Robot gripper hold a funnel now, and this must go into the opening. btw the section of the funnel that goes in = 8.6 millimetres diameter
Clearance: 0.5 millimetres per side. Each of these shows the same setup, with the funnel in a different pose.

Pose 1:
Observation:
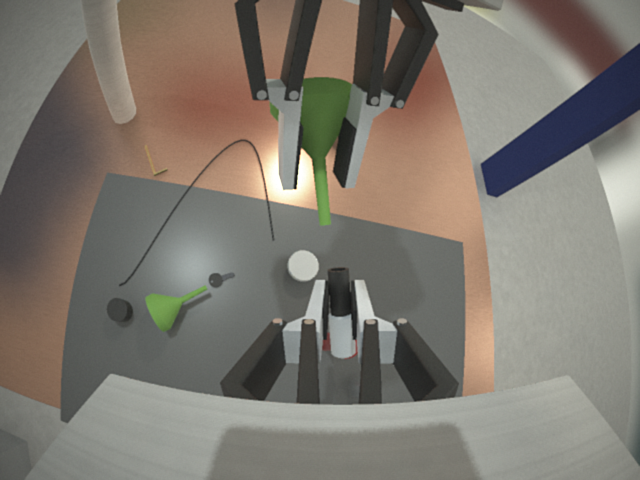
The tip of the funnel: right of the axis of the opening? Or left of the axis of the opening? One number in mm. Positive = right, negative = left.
-6

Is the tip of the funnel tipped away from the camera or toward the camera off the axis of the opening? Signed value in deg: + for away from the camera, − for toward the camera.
1

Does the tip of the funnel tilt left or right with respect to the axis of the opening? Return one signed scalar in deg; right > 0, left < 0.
2

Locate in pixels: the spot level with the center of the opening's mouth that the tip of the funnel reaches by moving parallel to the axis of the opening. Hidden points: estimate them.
(328, 271)

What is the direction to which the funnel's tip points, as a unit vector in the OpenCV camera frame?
[0.10, 0.98, 0.14]

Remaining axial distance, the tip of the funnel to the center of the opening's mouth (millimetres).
29 mm

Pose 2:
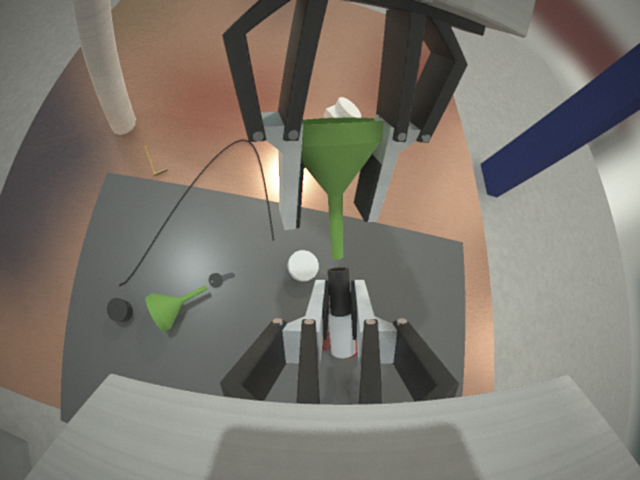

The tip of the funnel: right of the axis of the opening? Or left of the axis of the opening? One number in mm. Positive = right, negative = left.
0

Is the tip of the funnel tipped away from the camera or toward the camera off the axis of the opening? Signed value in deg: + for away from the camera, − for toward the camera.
19

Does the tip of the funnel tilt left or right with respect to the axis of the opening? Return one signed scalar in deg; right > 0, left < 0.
-2

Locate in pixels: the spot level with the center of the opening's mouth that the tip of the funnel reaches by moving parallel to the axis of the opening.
(338, 269)

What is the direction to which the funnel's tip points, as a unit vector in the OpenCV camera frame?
[0.04, 0.89, 0.45]

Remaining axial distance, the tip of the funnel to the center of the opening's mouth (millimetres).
8 mm

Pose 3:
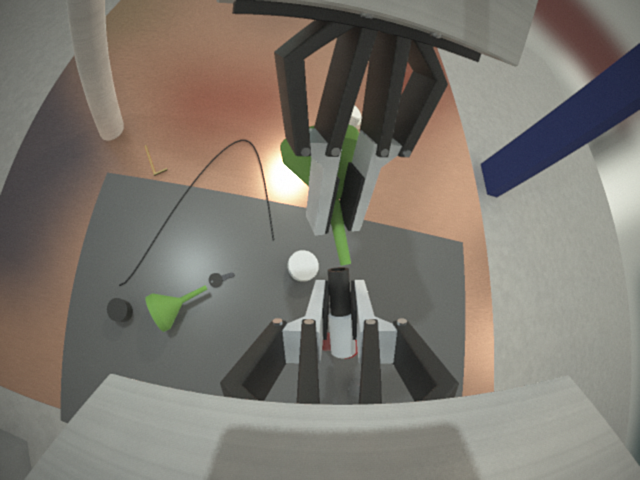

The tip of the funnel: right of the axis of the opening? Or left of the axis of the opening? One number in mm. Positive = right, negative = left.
5

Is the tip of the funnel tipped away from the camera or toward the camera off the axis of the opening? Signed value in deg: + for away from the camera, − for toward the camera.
-10

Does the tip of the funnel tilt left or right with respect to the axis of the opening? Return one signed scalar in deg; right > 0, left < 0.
8

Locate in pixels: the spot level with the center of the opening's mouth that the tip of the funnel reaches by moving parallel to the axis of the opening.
(346, 269)

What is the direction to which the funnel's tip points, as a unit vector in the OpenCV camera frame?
[0.20, 0.98, -0.04]

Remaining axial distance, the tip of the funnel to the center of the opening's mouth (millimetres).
3 mm

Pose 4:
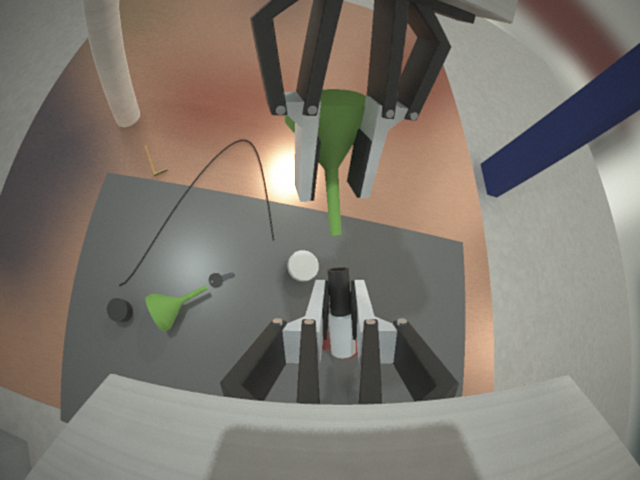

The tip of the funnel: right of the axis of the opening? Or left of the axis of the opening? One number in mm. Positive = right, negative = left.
0

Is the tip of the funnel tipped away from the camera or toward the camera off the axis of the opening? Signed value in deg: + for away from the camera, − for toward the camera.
0

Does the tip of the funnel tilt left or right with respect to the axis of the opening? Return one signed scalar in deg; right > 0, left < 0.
0

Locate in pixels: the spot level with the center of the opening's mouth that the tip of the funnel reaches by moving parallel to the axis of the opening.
(338, 269)

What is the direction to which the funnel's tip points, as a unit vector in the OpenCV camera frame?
[0.07, 0.99, 0.13]

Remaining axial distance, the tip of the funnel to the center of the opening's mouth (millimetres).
22 mm

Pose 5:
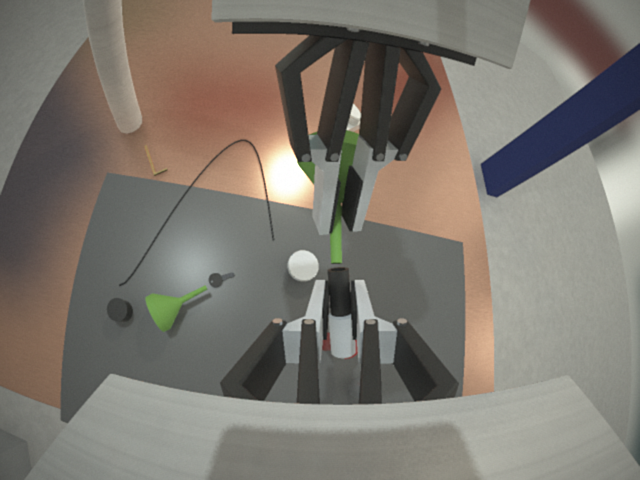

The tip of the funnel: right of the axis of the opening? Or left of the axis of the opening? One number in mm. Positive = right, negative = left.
-1

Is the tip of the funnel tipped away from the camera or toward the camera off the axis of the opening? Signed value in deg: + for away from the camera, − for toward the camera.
-20

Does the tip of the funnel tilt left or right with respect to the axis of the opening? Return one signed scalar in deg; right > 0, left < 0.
-3

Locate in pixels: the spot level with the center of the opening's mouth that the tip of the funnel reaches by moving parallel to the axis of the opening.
(336, 268)

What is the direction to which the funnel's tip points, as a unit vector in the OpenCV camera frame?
[0.02, 0.97, -0.22]

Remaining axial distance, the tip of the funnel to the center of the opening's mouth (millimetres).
3 mm

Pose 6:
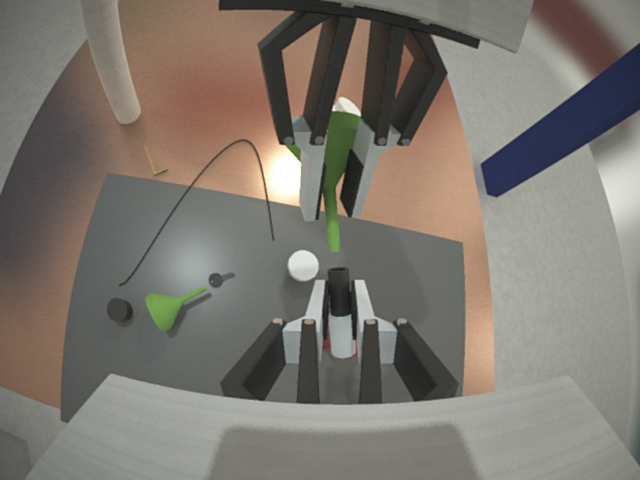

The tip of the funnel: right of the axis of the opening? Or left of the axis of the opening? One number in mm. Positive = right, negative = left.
-1

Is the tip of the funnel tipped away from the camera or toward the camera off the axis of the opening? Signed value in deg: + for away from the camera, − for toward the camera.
-4

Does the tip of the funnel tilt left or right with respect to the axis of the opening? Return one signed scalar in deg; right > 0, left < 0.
1

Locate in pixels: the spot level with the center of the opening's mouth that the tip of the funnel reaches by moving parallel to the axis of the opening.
(336, 267)

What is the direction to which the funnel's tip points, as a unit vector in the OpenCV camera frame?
[0.09, 0.99, 0.07]

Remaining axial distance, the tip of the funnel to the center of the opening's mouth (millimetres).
11 mm

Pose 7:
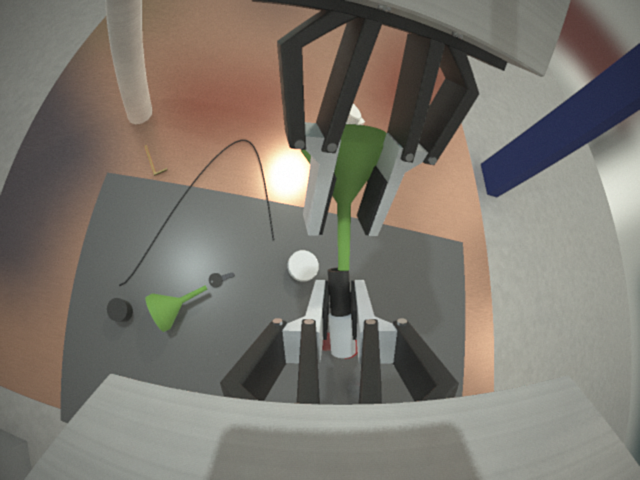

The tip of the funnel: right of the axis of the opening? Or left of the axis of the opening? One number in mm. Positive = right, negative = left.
3

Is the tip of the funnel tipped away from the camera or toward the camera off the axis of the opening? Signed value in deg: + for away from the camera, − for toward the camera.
-1

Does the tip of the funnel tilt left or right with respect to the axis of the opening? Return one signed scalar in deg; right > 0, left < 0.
-4

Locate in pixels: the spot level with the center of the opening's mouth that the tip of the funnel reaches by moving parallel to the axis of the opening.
(343, 270)

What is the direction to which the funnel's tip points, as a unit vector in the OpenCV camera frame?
[0.00, 0.99, 0.11]

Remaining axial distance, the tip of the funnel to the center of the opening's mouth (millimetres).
0 mm

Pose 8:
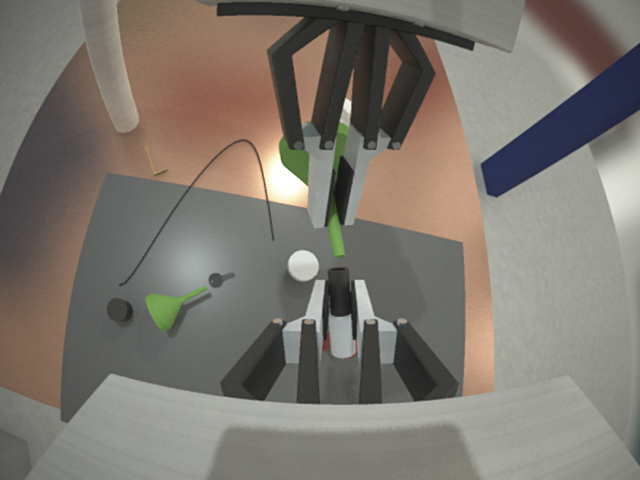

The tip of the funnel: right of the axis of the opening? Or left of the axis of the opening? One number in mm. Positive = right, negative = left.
1

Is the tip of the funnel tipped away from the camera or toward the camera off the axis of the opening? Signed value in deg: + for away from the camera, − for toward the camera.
-22

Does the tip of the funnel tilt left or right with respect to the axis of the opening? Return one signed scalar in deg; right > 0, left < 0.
8

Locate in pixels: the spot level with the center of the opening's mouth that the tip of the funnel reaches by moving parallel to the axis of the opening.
(340, 271)

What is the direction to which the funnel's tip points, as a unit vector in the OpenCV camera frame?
[0.19, 0.95, -0.26]

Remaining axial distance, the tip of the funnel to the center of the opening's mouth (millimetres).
9 mm
